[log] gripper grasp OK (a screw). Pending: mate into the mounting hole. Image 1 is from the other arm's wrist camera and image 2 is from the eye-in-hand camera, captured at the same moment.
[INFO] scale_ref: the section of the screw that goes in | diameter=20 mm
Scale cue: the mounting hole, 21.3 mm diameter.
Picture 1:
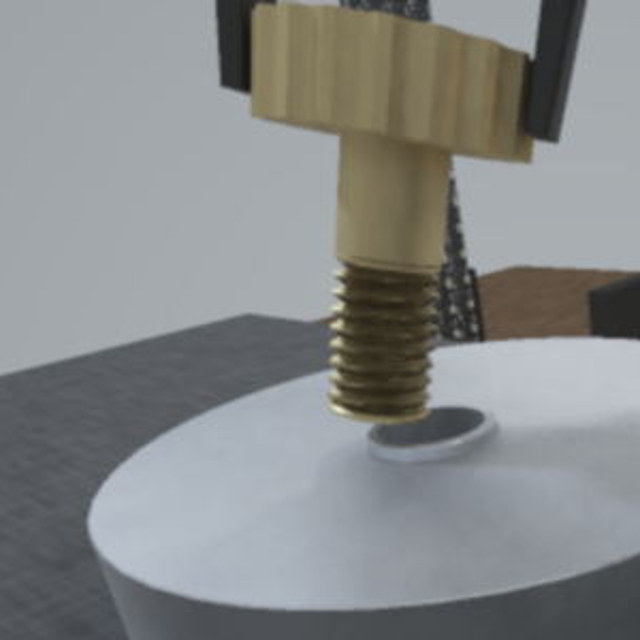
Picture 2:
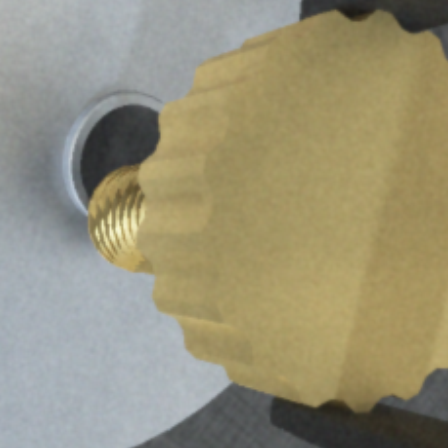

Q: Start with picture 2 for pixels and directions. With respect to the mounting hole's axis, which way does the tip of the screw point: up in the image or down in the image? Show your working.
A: Tip at [133, 219]
50 mm back along its center line: [297, 216]
If it were straight, that would be at [320, 299]
The difference has a component of 69.8 px up in the image
At about 7.27 px/mm, that's 69.8 / 7.27 = 9.6 mm
Its tail end leans asin(9.6 / 50) = 11° that way, so its tip points down in the image
Answer: Down
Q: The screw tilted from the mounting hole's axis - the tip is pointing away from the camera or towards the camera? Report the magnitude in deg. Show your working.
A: If it were straight, the screw would be seen about 35° from end-on
It's seen about 26° from end-on
Its tail end leans 35 - 26 = 9° towards the camera, so its tip points away from the camera
Answer: 9° away
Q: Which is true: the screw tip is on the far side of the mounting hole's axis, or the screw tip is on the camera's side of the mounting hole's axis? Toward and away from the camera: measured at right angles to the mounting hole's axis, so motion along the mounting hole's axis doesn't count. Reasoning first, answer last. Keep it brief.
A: Picture 2: tip at [133, 219], mounting hole at [131, 162]
Picture 1: tip at [378, 412], mounting hole at [431, 424]
Let g be the gap along the axis, d the offset away from picture 2's camera, and s the offset downward in picture 2
s ≈ 9.7 mm
In picture 2 it looks 3.7 mm out along the axis: 0.55 g + 0.84 d - 0.05 s = 3.7
In picture 1 it looks 4.0 mm out along the axis: 0.95 g - 0.27 d + 0.17 s = 4.0
Solving: g = 3.3 mm, d = 2.8 mm
Answer: Far side
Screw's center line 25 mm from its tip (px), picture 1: [387, 281]
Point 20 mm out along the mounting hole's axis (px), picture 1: [413, 323]
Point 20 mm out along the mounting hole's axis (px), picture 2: [193, 183]
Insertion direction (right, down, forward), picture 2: [-0.57, -0.31, 0.76]
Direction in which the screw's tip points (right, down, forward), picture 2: [-0.49, -0.08, 0.87]
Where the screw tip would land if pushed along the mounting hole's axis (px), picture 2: [124, 215]
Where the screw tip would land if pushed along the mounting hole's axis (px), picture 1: [381, 427]
